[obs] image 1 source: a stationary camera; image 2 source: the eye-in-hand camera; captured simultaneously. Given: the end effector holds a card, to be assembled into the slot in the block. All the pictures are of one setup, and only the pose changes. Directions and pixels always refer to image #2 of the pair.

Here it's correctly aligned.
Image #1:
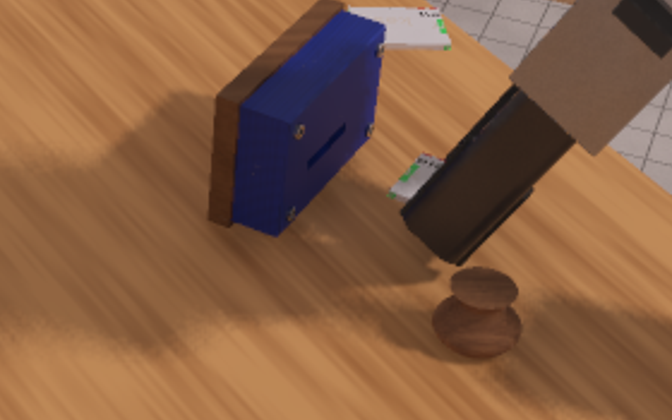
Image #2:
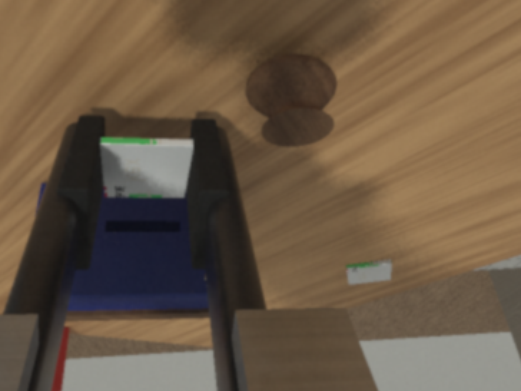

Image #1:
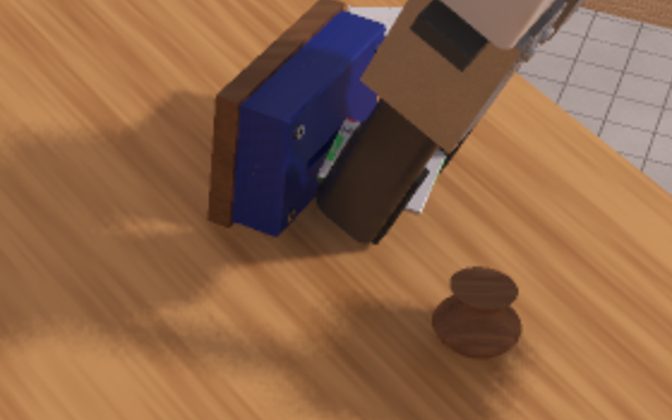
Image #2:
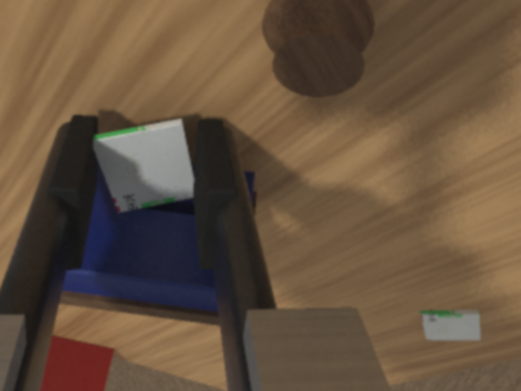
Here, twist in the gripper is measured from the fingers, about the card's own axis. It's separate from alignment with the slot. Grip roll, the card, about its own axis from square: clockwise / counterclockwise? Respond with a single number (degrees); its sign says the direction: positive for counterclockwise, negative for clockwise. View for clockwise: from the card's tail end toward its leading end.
5
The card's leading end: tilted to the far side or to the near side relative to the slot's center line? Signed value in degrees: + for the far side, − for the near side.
-7
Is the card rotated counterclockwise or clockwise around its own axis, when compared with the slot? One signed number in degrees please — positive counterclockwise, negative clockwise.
17
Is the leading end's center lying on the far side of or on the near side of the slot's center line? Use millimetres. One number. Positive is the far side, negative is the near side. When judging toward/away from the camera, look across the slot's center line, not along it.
0.2
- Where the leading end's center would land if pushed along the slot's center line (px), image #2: [158, 204]
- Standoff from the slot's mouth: 1.5 mm

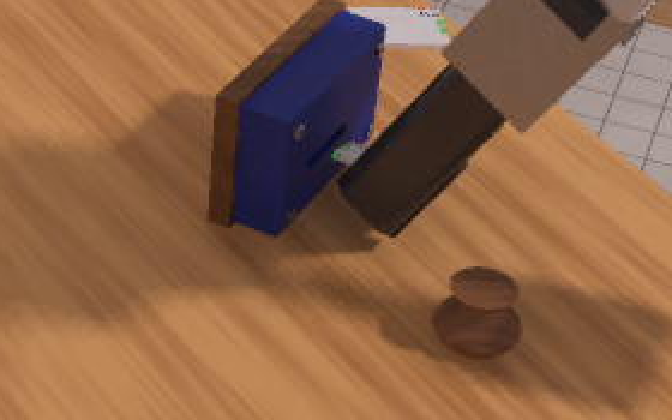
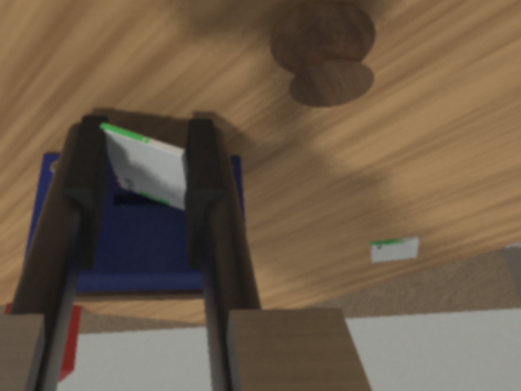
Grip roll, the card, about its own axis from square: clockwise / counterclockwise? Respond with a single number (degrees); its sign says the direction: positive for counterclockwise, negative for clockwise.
-25
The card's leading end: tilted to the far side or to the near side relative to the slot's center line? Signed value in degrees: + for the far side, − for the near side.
-5
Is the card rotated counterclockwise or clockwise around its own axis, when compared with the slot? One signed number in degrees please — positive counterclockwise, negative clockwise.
-24
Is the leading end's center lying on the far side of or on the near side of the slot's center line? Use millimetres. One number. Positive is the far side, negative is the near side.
-0.7
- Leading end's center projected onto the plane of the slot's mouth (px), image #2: [155, 202]
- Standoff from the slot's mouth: 4.6 mm

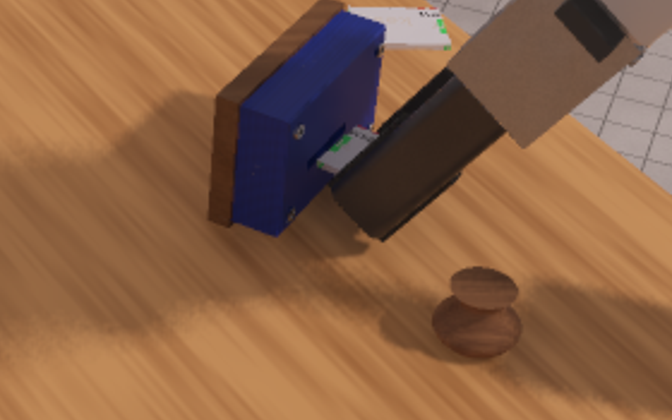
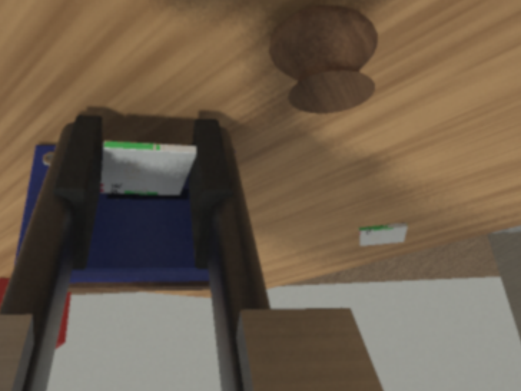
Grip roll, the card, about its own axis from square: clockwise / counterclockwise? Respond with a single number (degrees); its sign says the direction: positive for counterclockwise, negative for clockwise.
0
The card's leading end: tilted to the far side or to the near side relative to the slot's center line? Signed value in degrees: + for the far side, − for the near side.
-1
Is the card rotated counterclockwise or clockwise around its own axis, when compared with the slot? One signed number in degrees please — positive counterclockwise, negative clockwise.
0
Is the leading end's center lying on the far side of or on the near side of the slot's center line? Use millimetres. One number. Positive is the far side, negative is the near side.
0.2
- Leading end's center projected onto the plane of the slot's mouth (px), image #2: [140, 193]
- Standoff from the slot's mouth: 2.2 mm
